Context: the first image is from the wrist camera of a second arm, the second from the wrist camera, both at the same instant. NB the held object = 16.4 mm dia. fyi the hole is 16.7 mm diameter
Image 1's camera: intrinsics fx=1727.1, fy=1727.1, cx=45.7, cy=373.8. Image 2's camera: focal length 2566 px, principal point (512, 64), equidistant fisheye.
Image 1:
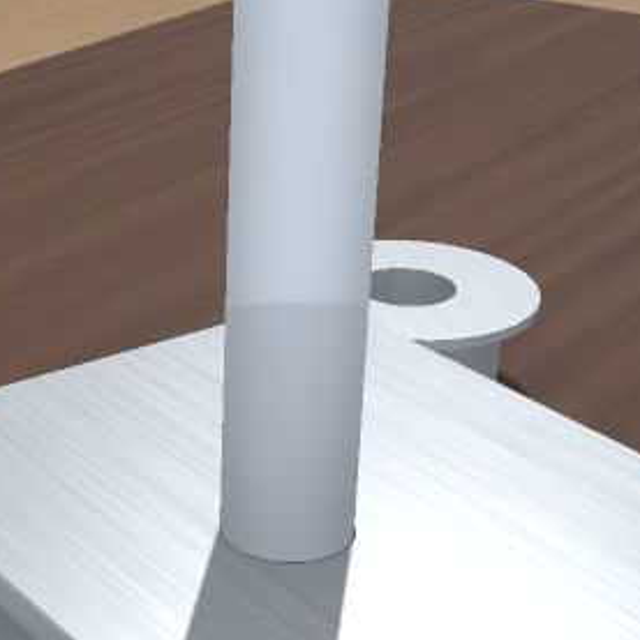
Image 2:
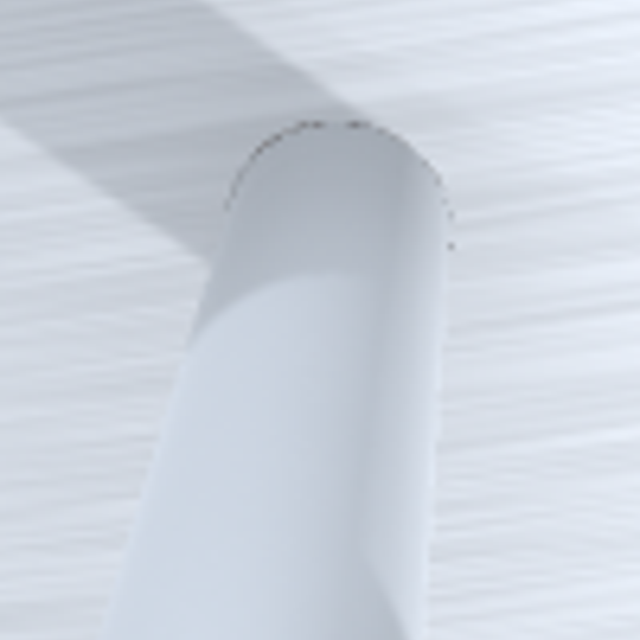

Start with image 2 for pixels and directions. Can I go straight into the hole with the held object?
Yes. It's lined up and straight, so guide it straight in.
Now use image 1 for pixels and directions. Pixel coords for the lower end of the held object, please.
(286, 526)
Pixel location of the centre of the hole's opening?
(287, 527)
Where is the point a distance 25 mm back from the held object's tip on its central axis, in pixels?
(295, 341)
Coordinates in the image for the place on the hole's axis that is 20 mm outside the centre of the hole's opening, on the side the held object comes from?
(294, 381)
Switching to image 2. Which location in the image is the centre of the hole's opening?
(338, 228)
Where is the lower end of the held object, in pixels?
(339, 228)
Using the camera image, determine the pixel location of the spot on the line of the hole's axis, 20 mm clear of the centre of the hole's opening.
(319, 331)
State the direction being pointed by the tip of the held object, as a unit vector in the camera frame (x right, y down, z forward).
[0.00, -0.28, 0.96]
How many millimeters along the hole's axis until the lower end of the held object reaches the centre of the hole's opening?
0.2 mm
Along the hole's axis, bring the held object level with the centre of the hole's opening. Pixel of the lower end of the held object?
(339, 227)
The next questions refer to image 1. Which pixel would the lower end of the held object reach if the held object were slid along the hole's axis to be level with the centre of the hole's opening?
(286, 527)
